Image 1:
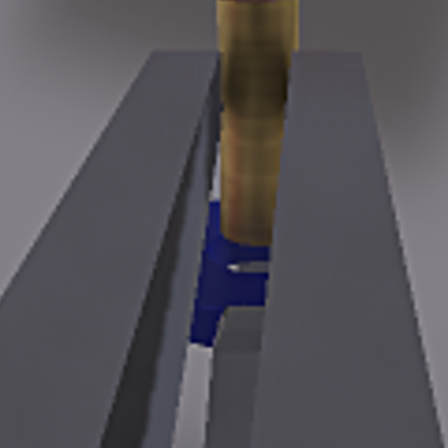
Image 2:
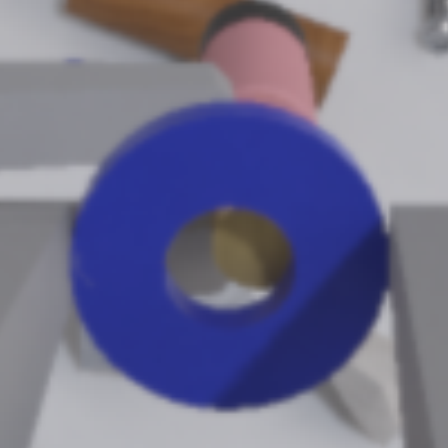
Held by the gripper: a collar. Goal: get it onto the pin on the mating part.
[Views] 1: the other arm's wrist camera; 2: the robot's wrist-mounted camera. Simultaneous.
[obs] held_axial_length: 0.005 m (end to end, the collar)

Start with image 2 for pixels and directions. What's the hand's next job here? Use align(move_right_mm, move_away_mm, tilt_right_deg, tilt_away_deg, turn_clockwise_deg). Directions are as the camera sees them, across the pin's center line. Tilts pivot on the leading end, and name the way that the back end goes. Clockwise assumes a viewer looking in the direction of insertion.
align(2.9, 0.1, -3, 0, 0)
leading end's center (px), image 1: (259, 248)
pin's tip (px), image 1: (259, 229)
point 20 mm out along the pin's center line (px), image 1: (261, 392)
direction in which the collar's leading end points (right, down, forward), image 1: [-0.03, -0.94, -0.33]
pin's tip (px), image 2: (261, 246)
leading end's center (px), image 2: (227, 248)
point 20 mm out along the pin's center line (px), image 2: (265, 346)
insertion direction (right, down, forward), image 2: [0.09, -0.36, 0.93]
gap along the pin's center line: 0.9 mm
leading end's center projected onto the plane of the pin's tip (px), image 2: (227, 245)
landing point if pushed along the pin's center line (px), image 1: (259, 240)
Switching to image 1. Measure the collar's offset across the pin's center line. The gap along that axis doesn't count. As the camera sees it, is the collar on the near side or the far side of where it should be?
the near side
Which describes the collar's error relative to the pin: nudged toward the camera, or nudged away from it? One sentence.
It's nudged toward the camera.
